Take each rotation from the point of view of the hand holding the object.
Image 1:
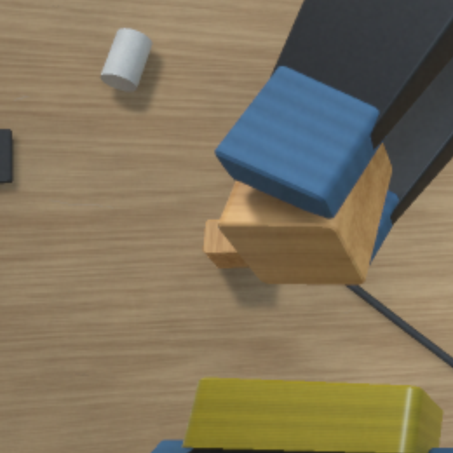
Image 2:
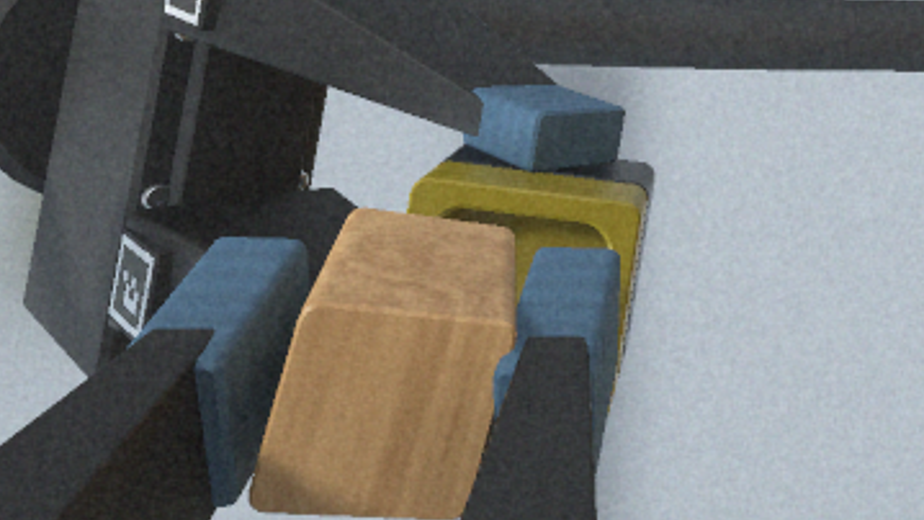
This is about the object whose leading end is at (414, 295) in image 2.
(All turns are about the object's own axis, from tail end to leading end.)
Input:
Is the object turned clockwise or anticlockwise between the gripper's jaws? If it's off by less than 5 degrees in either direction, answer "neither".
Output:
clockwise

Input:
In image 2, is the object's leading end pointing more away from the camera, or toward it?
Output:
away
